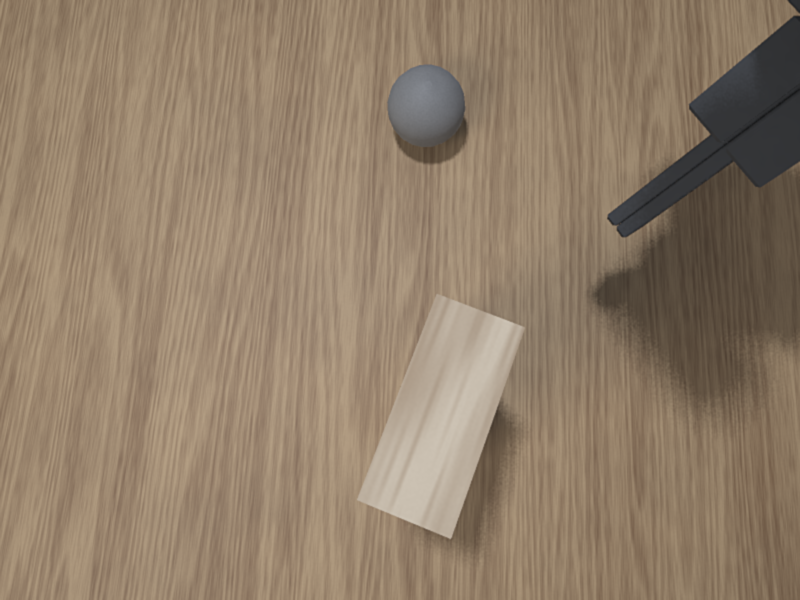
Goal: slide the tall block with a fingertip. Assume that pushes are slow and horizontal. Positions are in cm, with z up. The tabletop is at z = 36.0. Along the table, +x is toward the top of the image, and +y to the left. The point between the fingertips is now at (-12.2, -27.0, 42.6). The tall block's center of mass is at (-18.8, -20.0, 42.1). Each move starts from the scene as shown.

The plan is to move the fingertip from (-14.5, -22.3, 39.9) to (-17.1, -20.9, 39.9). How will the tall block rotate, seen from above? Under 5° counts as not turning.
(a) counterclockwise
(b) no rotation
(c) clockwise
b

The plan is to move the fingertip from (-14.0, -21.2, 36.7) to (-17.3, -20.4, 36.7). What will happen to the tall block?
It slides along with almost no turn.

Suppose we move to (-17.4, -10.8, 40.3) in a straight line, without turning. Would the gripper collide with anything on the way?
Yes.

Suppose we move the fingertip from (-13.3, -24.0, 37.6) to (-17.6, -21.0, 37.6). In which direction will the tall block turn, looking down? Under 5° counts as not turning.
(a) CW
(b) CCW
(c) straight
c
